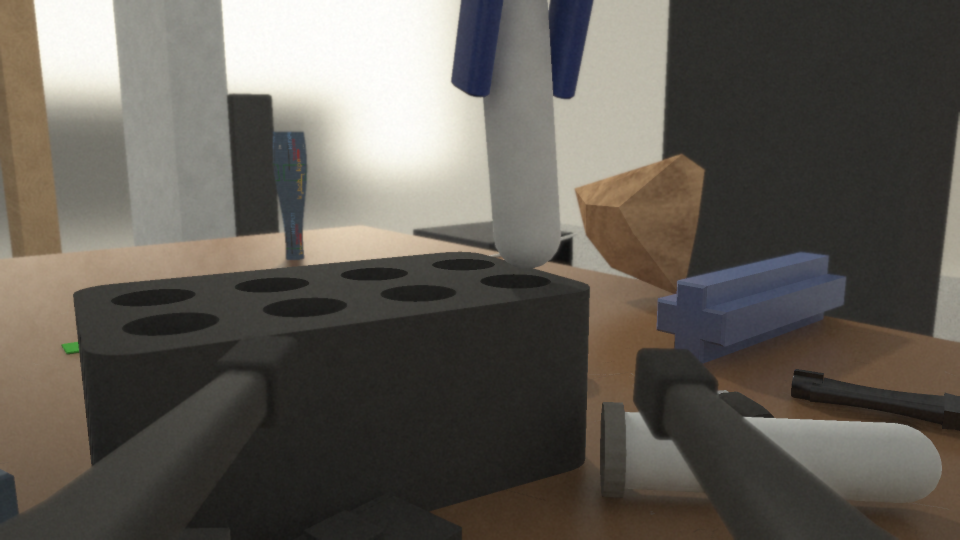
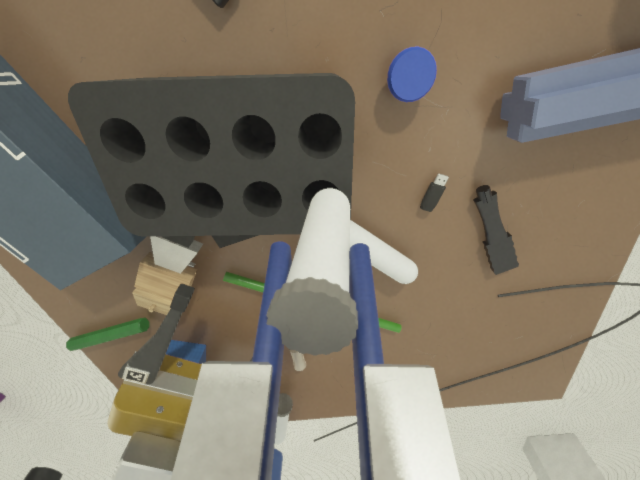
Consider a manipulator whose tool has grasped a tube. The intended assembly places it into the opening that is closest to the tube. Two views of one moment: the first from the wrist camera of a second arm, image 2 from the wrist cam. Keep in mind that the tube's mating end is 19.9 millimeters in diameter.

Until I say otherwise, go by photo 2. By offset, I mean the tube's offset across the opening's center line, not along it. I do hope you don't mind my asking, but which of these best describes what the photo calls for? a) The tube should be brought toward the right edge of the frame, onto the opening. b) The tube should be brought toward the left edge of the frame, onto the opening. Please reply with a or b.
b
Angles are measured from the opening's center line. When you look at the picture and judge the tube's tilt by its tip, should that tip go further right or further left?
The tip should go further left.
